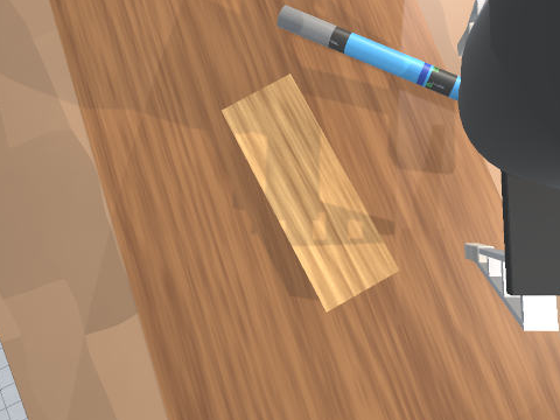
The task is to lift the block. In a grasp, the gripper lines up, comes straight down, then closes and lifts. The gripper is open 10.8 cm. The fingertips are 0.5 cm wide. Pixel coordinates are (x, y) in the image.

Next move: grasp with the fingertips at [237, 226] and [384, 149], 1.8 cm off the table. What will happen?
It's held firmly, and lifts cleanly.
